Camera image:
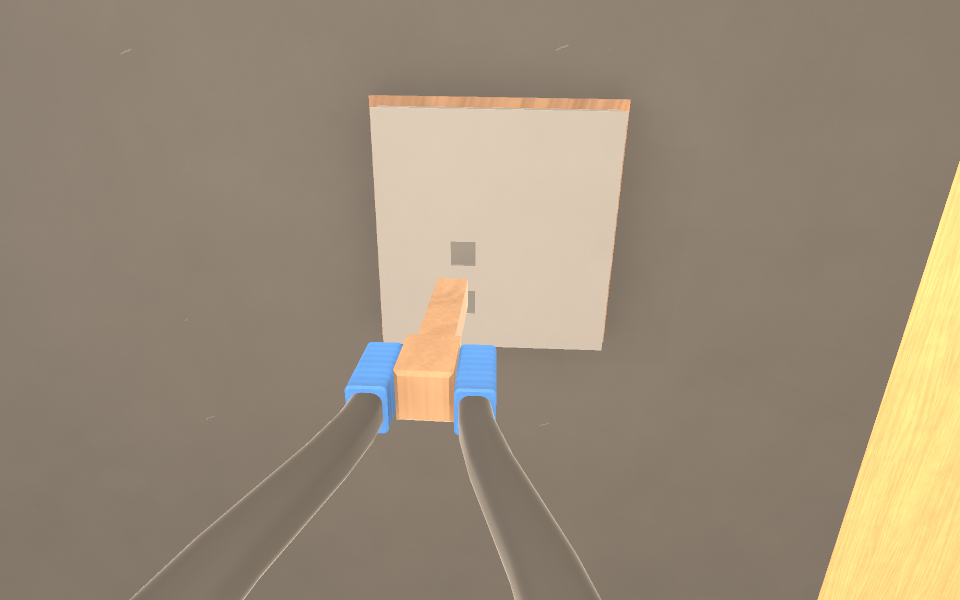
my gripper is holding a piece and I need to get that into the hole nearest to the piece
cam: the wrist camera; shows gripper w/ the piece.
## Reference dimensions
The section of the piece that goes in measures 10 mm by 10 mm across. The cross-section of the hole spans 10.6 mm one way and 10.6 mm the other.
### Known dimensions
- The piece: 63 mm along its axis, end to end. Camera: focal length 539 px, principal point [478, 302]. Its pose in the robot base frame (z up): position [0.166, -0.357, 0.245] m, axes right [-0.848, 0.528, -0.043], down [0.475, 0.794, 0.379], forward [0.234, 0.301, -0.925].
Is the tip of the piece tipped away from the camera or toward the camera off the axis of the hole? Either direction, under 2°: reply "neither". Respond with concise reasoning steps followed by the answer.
Tip at [453, 292]
50 mm back along its center line: [431, 370]
If it were straight, that would be at [436, 363]
The difference has a component of 8.0 px away from the camera
At about 3.44 px/mm, that's 8.0 / 3.44 = 2.3 mm
Its rear end leans asin(2.3 / 50) = 3° that way, so its tip points toward the camera
So: Toward

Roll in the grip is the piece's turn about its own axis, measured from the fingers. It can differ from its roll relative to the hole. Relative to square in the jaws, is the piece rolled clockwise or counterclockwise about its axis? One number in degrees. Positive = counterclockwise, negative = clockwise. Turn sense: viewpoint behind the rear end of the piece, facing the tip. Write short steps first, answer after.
Across its tip, its midline runs from [438, 291] to [467, 292]
Square in the fingers, that would run from [438, 291] to [467, 292]
So it's rolled about 0°
So: 0

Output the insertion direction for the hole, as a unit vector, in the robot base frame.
[0.00, 0.00, -1.00]

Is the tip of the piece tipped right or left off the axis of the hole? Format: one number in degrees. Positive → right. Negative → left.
1

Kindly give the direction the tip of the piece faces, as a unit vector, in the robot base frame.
[-0.04, -0.02, -1.00]

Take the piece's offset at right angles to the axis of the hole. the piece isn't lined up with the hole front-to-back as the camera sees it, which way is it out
forward, toward the camera

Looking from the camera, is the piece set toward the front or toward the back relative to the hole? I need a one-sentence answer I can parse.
It is set toward the front.

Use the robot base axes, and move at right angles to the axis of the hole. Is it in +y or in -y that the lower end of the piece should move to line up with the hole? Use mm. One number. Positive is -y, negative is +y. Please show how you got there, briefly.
Move right ≈ 0.3 mm, along [-0.70, 0.71, 0.00]
Move away from the camera ≈ 2.2 mm, along [0.71, 0.70, 0.00]
y: 0.3 × 0.71 + 2.2 × 0.7 = 1.8 mm
So: -1.8

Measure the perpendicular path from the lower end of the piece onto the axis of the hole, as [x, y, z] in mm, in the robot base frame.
[1.4, 1.8, 0.0]

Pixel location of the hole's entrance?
[463, 253]

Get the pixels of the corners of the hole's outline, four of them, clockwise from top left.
[450, 241], [475, 242], [475, 266], [450, 265]

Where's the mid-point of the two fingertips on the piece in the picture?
[432, 363]

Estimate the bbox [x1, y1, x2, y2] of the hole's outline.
[450, 241, 475, 266]

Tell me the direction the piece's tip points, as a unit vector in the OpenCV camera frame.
[0.07, -0.42, 0.91]

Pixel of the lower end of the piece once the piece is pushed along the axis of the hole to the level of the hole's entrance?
[463, 248]

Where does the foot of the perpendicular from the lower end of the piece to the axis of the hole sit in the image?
[452, 298]
